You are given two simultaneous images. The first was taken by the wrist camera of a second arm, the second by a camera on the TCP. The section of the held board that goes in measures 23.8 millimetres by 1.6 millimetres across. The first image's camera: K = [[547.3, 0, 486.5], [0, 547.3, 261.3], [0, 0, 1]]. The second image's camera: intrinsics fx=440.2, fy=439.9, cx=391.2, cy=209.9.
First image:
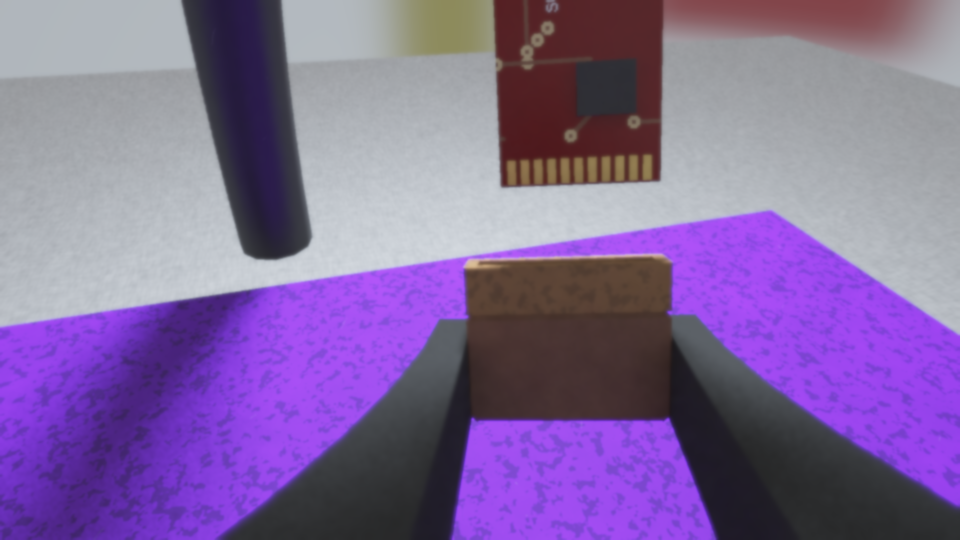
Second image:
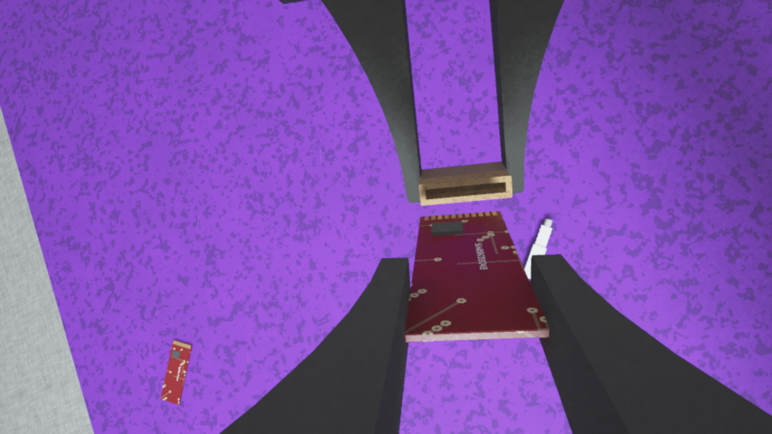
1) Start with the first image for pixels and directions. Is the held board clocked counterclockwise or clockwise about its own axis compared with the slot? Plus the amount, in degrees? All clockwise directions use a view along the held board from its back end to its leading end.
Clockwise, 1°
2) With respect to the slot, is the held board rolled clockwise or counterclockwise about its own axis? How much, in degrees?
Clockwise, 1°
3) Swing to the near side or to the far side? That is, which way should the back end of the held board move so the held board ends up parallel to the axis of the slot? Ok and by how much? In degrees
0°
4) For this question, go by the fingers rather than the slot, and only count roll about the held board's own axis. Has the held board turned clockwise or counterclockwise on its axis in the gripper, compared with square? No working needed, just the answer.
Counterclockwise
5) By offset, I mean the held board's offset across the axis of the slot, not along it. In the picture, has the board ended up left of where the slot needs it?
No
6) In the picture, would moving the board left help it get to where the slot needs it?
Yes
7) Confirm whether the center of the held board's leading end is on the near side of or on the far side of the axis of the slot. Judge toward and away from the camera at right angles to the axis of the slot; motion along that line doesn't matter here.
Far side
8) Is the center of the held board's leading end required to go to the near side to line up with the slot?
Yes
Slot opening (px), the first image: (565, 260)
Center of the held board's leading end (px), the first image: (579, 184)
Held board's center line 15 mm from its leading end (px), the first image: (577, 81)
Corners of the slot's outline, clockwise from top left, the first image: (479, 261), (652, 256), (657, 260), (476, 265)
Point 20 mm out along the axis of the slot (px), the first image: (562, 120)
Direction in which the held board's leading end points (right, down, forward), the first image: [0.04, 0.98, 0.18]
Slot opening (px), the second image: (465, 190)
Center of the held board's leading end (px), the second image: (459, 216)
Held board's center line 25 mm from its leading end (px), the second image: (464, 247)
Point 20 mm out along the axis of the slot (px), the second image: (469, 209)
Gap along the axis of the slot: 10.7 mm
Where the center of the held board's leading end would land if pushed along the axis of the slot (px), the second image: (458, 205)
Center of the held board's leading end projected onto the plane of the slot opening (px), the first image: (580, 254)
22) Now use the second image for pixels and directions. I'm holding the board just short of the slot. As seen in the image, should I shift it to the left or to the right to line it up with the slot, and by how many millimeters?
To the right, 2.9 mm
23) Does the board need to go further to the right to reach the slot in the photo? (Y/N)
Y
